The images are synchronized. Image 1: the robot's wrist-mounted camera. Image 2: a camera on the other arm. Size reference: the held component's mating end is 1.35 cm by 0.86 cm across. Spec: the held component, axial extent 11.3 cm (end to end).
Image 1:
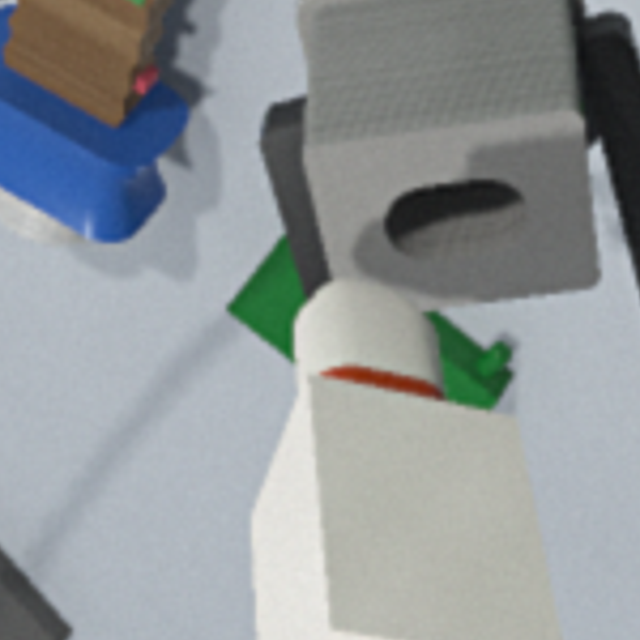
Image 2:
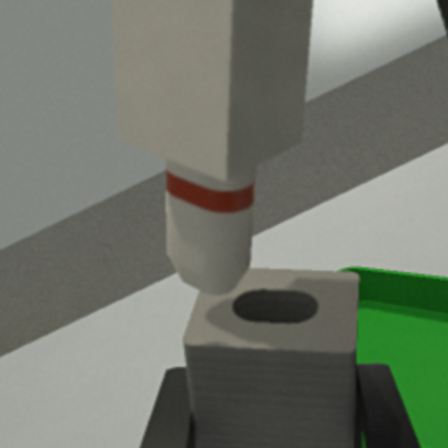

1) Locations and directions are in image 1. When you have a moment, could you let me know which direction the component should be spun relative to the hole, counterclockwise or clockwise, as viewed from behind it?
Counterclockwise

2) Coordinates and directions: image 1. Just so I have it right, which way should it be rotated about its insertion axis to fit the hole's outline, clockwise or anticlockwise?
Anticlockwise

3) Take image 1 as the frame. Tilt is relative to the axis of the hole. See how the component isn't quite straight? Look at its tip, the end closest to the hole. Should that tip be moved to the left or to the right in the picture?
Right

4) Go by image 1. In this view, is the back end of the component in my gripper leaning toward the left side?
No

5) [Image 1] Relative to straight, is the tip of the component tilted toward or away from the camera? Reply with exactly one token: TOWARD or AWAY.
AWAY

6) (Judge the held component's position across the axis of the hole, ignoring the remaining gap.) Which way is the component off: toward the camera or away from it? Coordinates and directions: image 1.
Away from the camera, 5 mm.

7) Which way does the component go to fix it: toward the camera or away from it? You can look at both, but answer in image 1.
Toward the camera, 5 mm.

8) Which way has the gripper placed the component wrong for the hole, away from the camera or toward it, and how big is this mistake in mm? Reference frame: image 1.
Away from the camera, 5 mm.

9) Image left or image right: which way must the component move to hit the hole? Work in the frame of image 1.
Image right

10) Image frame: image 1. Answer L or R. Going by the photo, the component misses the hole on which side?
L
